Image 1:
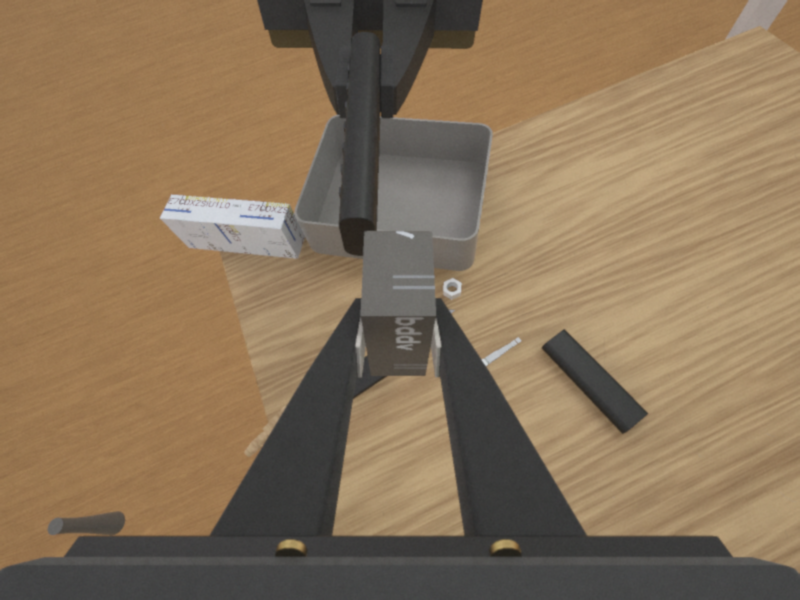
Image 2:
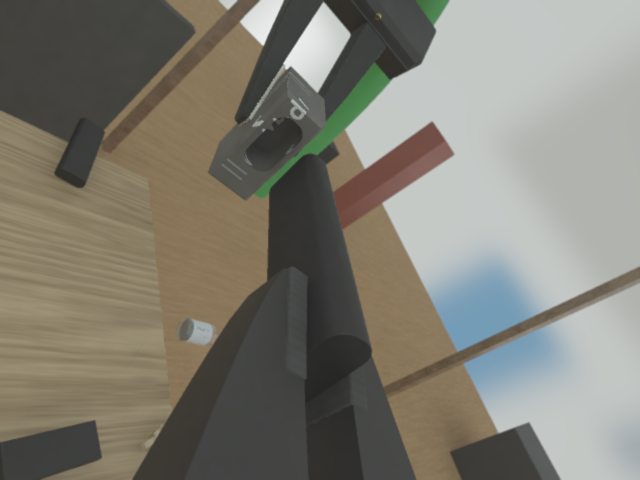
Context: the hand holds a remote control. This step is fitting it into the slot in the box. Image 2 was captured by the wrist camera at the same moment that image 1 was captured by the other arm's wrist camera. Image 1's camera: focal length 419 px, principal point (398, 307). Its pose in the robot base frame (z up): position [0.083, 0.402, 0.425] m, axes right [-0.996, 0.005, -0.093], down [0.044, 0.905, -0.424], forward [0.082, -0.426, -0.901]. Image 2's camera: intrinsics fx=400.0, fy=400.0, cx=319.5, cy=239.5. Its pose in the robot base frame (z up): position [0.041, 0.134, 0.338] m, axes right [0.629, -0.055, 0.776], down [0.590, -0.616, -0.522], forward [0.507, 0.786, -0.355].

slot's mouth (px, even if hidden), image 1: (396, 264)
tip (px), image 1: (358, 238)
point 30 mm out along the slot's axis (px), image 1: (396, 208)
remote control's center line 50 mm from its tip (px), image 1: (362, 146)
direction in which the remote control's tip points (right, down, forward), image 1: [-0.01, 0.93, -0.37]
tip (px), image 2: (297, 181)
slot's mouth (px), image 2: (273, 145)
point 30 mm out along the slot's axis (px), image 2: (267, 178)
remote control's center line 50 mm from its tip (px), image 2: (303, 243)
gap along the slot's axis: 13 mm
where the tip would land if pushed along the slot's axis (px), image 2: (298, 167)
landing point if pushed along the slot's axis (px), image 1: (356, 264)

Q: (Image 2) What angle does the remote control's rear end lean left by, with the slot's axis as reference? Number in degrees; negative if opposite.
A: -4

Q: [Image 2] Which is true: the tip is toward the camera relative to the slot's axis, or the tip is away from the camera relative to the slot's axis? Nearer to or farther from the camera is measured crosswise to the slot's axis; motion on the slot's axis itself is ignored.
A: away

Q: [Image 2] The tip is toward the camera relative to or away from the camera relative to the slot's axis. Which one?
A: away

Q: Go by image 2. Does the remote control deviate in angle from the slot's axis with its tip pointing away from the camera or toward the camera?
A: away

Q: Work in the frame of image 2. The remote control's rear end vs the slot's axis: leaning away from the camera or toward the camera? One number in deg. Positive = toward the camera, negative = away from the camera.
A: 5
